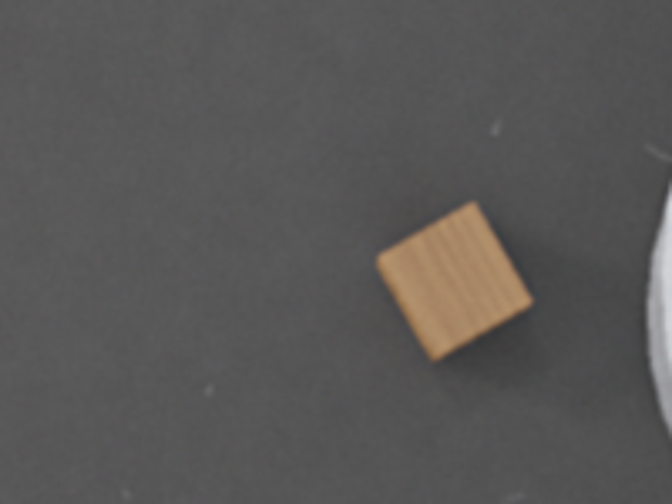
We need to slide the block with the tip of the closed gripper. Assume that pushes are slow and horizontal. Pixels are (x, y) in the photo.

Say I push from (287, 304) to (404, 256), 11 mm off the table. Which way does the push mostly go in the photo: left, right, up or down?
right

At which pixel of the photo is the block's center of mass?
(452, 283)

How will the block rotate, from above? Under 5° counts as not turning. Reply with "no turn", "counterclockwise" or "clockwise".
clockwise
